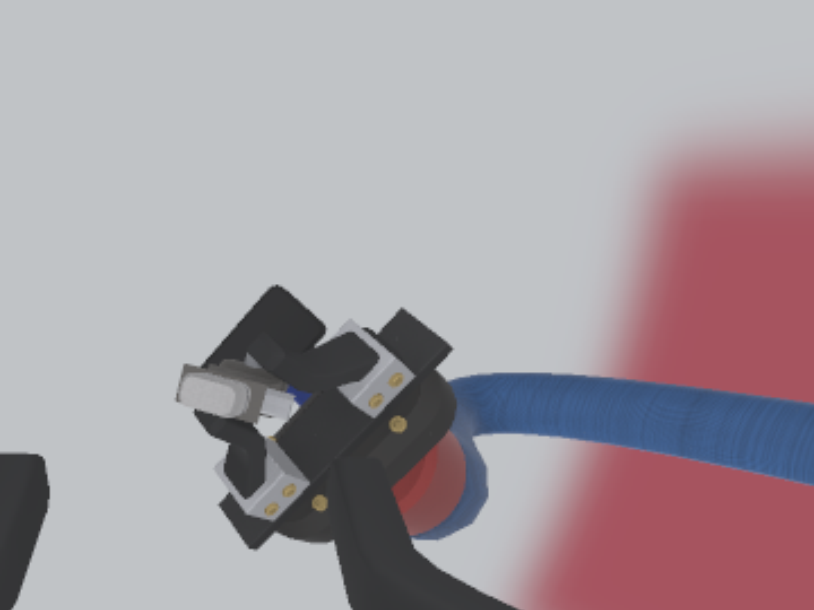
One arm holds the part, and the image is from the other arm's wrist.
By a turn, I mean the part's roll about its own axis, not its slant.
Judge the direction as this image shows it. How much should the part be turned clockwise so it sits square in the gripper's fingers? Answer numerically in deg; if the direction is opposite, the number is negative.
27
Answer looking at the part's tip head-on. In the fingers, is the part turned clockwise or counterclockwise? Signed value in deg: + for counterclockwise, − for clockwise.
27
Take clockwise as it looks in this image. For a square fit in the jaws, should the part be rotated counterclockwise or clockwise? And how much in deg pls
clockwise, 27°
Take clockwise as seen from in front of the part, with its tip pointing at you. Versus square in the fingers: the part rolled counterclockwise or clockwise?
counterclockwise
